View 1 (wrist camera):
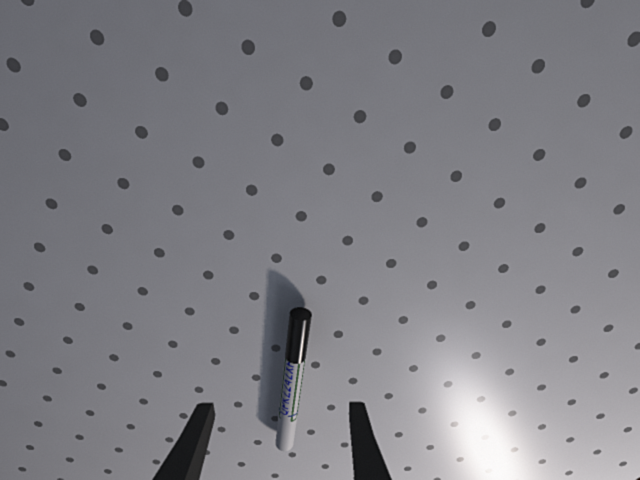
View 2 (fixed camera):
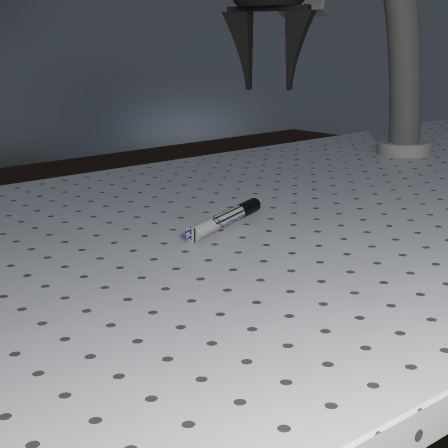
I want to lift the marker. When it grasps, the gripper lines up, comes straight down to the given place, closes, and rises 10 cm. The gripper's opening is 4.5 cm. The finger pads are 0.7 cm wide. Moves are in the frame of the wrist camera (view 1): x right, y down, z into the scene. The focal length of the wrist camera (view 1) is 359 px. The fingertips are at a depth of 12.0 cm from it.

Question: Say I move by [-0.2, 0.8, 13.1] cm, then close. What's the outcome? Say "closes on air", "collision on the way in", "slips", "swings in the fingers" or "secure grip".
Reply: closes on air

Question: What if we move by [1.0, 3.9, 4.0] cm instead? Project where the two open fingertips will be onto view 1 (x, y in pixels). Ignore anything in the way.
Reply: [263, 454] and [364, 453]

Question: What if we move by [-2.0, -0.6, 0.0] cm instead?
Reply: [153, 390] and [288, 390]

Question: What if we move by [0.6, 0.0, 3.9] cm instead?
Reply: [252, 367] and [354, 366]
